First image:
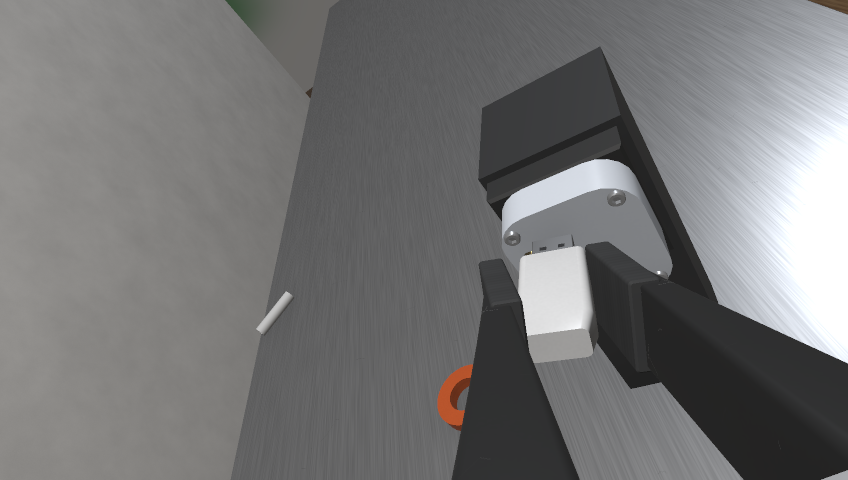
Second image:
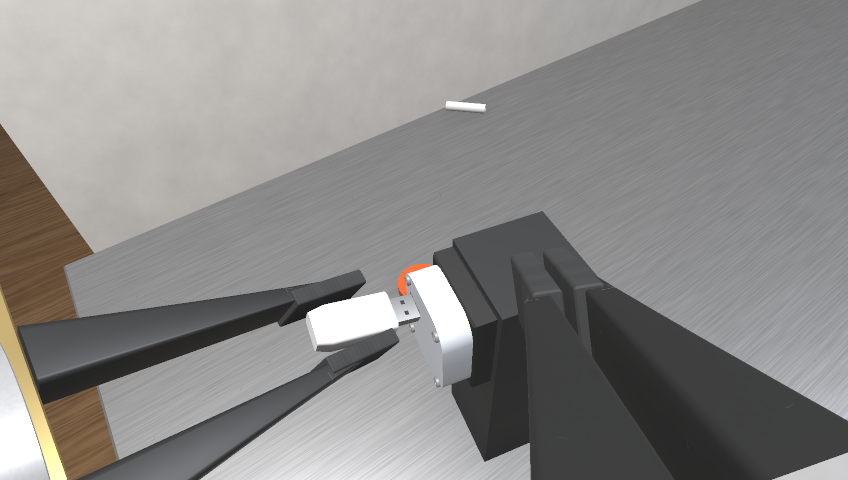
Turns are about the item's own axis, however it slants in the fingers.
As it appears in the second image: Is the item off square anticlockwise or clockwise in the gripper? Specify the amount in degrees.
8.7° anticlockwise

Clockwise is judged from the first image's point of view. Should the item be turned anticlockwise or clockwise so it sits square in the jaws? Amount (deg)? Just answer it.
8.7° clockwise

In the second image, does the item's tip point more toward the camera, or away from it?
Away

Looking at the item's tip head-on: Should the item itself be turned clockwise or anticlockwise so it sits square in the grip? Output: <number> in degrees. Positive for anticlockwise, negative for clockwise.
8.7
